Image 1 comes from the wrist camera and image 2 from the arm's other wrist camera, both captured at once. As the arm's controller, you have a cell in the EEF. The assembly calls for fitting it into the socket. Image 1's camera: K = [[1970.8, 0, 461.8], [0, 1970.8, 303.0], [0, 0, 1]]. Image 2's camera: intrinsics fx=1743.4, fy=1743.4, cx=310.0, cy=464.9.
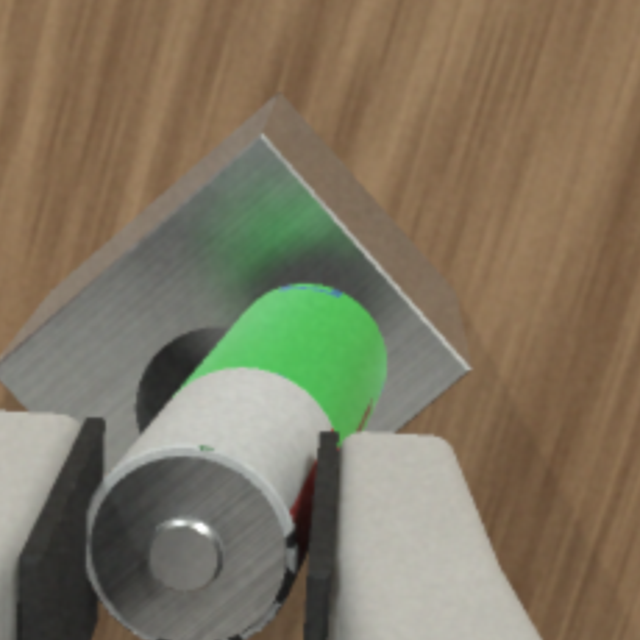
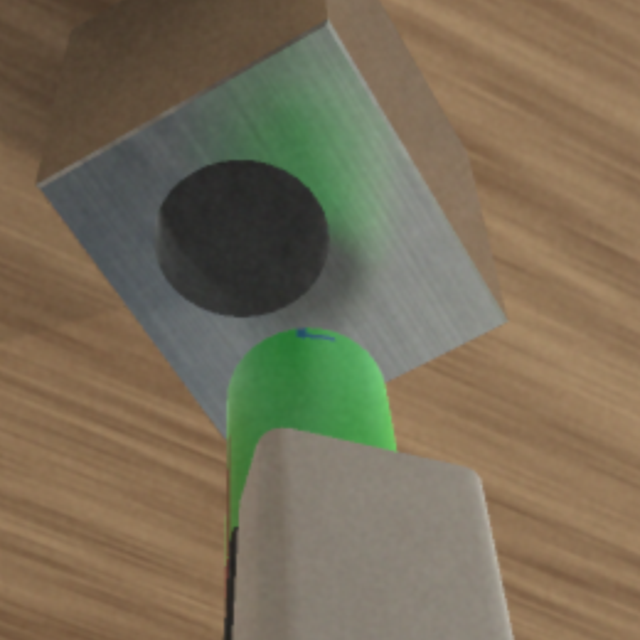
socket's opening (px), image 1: [220, 408]
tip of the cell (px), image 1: [308, 360]
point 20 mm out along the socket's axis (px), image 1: [203, 469]
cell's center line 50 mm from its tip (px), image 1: [187, 551]
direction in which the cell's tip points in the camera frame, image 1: [0.08, -0.22, 0.97]
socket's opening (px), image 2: [241, 240]
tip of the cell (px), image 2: [306, 399]
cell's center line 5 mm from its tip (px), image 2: [308, 424]
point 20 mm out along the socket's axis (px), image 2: [240, 353]
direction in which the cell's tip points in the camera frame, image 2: [-0.04, -0.46, 0.89]
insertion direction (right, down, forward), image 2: [-0.03, -0.57, 0.82]
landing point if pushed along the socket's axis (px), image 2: [303, 334]
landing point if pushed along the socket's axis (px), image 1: [312, 332]
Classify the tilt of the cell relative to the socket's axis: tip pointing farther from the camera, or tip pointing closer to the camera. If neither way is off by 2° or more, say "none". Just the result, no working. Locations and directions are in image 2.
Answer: farther
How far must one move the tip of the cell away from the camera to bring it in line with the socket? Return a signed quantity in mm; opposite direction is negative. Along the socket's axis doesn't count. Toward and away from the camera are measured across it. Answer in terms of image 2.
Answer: -10.1
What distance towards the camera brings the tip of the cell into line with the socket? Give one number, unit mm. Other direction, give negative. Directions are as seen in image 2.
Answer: 10.1
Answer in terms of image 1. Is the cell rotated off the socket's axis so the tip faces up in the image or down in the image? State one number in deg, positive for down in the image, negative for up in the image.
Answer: -1
